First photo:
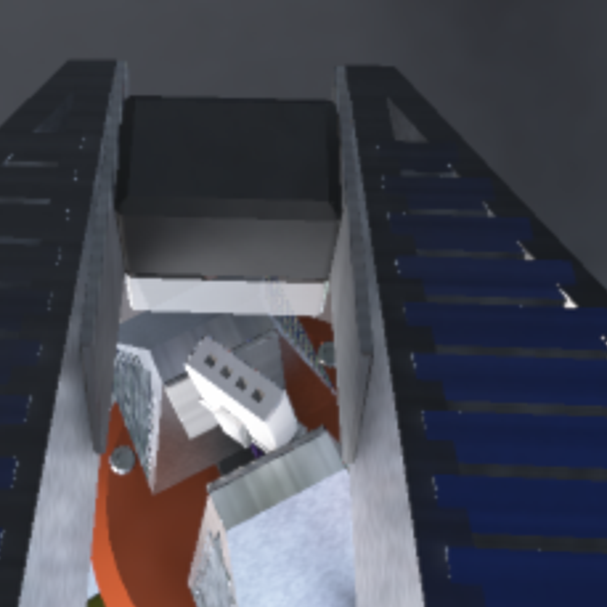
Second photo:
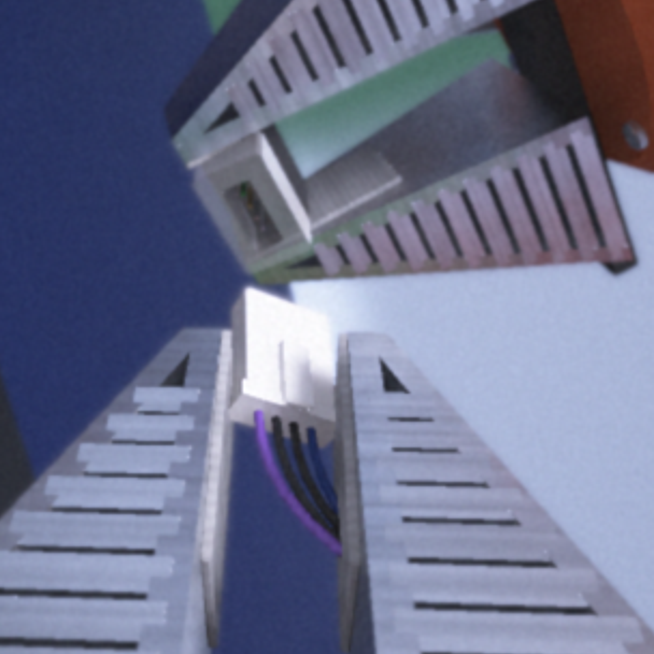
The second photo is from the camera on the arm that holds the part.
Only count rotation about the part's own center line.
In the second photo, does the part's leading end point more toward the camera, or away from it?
Away

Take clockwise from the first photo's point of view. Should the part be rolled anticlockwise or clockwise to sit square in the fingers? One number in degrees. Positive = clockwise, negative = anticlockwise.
28

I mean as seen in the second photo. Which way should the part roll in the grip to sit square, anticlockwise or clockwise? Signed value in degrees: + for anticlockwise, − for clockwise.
28
